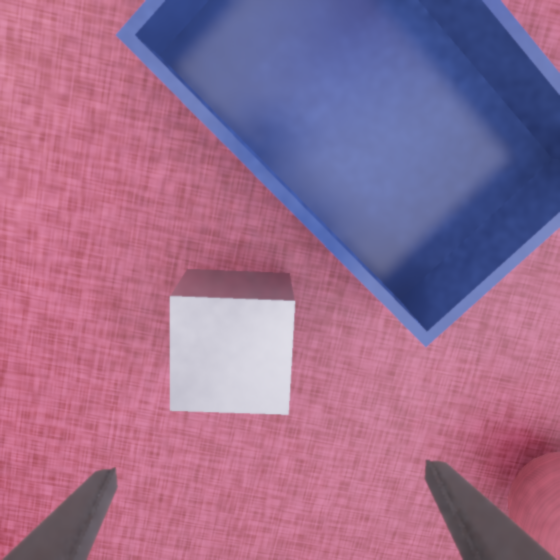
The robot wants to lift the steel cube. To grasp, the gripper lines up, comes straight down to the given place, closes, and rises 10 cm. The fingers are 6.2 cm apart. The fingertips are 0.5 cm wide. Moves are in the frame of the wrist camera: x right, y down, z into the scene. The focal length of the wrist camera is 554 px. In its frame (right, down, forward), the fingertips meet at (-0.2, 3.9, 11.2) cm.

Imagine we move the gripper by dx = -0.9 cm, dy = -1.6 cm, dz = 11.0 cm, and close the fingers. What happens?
It's held firmly, and lifts cleanly.
